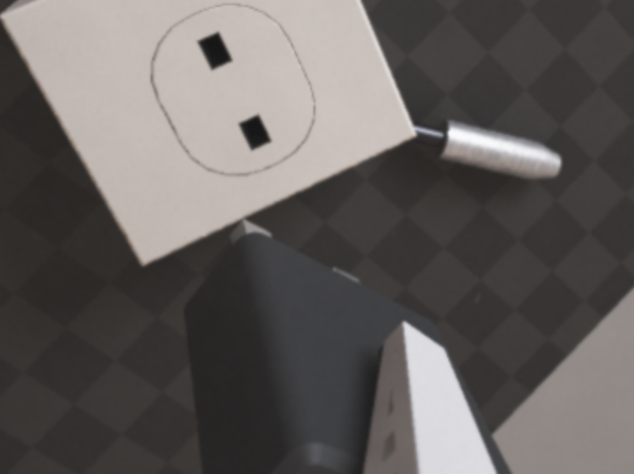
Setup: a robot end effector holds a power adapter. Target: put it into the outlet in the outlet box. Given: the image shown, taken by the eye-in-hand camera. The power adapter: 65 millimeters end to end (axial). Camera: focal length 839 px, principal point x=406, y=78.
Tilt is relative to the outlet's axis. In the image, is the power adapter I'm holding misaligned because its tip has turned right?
No
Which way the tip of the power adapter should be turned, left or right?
It should be turned to the right.
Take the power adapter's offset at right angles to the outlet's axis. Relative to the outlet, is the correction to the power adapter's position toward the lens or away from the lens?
Toward the lens
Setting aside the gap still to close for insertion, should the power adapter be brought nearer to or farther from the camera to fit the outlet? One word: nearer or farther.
nearer
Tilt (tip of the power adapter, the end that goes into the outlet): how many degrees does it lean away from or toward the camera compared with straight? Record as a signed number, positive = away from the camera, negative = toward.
-9°
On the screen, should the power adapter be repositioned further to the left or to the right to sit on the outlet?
It should be repositioned further to the left.
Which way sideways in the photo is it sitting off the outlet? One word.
right
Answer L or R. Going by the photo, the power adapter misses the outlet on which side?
R
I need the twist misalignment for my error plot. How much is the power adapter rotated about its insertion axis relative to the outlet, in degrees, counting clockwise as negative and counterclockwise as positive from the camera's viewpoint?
30°
